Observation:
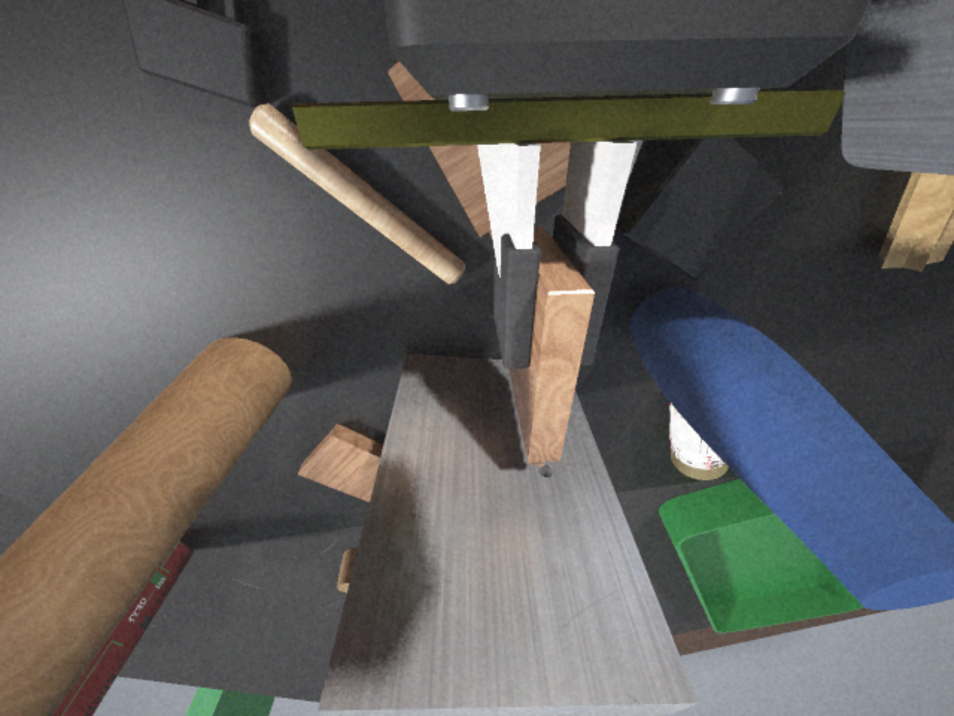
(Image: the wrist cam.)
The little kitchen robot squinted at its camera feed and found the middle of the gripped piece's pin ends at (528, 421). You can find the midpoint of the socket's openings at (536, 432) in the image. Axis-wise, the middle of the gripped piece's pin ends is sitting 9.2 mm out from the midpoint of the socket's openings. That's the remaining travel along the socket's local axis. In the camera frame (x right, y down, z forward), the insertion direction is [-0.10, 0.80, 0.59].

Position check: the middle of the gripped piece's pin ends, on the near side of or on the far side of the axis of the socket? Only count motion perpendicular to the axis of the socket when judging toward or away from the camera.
near side

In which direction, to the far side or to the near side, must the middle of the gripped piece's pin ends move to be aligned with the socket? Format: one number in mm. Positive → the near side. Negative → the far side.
-5.5

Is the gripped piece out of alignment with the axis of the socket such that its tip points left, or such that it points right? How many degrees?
6° right

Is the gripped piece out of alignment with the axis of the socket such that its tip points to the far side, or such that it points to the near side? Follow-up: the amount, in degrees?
3° to the far side

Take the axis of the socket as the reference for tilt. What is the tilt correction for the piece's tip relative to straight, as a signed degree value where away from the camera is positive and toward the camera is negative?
-3°

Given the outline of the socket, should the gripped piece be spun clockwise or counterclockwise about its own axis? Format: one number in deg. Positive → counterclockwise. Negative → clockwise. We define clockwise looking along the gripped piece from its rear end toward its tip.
-1

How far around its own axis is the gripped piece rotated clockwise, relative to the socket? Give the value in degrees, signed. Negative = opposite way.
-1

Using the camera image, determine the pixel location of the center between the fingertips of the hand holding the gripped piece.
(537, 338)

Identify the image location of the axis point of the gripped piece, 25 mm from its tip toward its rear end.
(534, 360)

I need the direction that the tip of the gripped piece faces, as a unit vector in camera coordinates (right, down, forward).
[0.02, 0.80, 0.59]

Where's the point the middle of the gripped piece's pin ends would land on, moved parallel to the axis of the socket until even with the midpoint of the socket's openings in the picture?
(523, 440)

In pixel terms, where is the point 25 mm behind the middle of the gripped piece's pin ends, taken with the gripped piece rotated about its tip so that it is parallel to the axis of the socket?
(545, 360)

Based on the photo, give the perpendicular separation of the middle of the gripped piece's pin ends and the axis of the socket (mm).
6.6
